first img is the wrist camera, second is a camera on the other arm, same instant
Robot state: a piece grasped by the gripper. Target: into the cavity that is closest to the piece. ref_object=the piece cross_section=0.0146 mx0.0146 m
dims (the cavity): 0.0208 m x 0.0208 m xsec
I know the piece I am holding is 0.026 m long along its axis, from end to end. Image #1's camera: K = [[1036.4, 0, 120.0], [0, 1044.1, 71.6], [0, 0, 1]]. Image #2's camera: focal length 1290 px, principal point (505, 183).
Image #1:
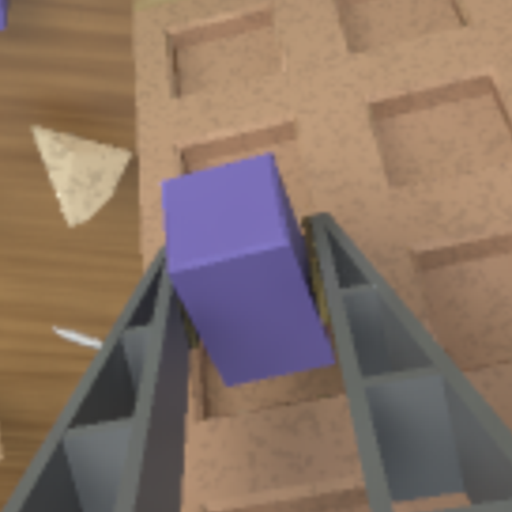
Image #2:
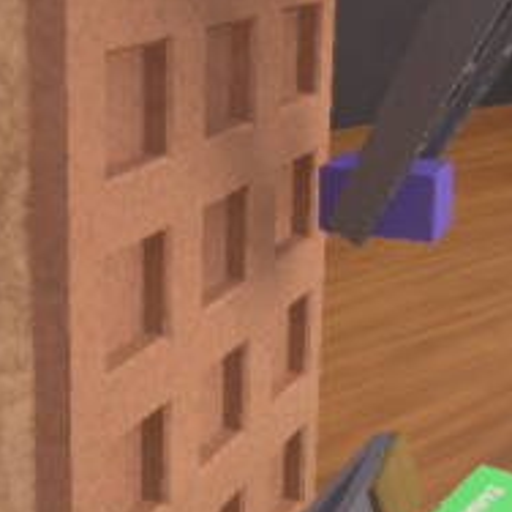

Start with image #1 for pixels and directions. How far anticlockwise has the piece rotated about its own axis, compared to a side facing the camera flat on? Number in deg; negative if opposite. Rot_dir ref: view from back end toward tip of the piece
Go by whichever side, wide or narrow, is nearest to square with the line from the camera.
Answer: -11.8
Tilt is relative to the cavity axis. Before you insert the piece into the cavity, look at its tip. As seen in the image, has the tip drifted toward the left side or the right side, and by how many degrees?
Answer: The right side, 2.3 degrees
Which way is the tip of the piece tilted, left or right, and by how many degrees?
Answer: Right, 2.3 degrees
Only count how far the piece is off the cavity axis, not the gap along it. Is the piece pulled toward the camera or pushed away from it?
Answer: pulled
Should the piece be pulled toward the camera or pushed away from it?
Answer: pushed
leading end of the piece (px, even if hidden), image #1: (273, 330)
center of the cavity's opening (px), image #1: (265, 338)
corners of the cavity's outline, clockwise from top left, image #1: (191, 295), (324, 267), (349, 386), (201, 414)
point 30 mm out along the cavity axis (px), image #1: (214, 199)
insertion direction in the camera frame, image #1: [0.30, 0.74, 0.60]
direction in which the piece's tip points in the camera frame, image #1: [0.33, 0.71, 0.62]
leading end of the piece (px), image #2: (329, 190)
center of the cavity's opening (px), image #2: (296, 206)
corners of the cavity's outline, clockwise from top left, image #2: (279, 172), (316, 152), (312, 238), (276, 263)
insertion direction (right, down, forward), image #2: [-0.97, -0.13, 0.22]
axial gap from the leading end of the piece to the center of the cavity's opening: 8.6 mm
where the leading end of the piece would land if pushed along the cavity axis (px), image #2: (293, 185)
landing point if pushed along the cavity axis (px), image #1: (286, 367)
